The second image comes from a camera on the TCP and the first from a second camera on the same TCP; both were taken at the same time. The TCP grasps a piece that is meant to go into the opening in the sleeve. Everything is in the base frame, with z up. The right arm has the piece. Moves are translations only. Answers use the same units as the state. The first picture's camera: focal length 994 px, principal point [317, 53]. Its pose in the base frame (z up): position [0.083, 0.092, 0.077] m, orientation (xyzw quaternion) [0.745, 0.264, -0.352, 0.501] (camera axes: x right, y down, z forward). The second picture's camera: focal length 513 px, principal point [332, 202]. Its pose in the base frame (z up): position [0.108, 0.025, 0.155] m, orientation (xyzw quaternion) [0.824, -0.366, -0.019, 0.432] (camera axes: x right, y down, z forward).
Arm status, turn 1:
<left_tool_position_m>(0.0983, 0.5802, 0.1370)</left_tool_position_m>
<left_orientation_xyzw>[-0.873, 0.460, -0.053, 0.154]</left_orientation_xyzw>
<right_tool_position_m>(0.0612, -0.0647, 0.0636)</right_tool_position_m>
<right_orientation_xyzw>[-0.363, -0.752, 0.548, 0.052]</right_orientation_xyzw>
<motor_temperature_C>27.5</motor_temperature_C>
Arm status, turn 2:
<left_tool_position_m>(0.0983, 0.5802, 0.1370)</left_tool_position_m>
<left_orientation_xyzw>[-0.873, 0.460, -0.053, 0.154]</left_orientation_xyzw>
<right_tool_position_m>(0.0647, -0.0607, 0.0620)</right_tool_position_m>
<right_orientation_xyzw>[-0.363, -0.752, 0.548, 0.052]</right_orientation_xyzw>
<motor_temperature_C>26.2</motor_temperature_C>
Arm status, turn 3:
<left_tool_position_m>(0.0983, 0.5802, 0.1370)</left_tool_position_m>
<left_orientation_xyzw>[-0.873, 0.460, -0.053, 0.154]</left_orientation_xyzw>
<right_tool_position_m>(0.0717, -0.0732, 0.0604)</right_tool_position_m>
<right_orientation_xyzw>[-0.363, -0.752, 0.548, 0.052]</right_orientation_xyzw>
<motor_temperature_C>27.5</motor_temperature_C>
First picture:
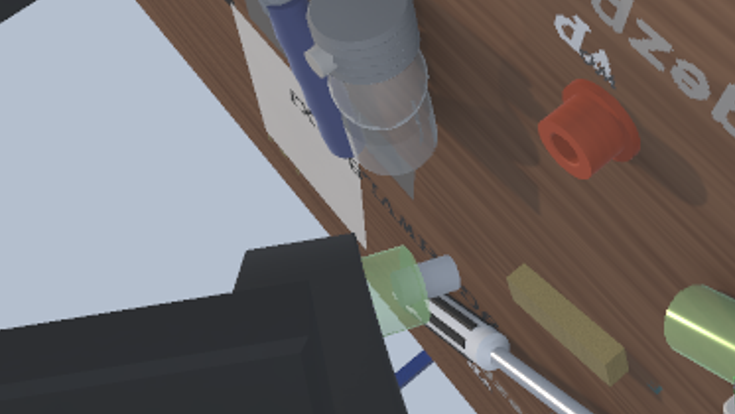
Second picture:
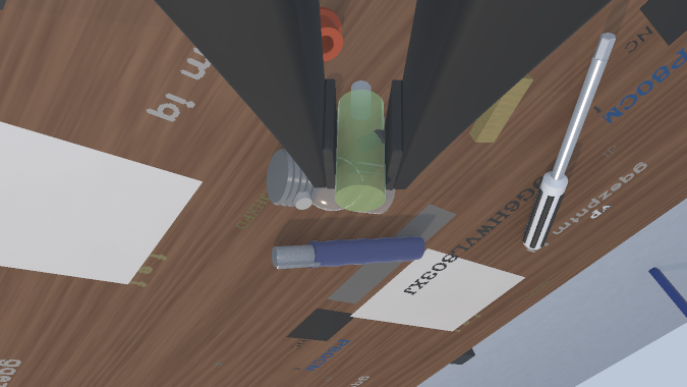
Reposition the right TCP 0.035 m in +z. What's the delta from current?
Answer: (0.0000, 0.0000, 0.0350)

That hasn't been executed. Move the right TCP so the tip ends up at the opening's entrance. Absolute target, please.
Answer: (0.0676, -0.0739, 0.0312)
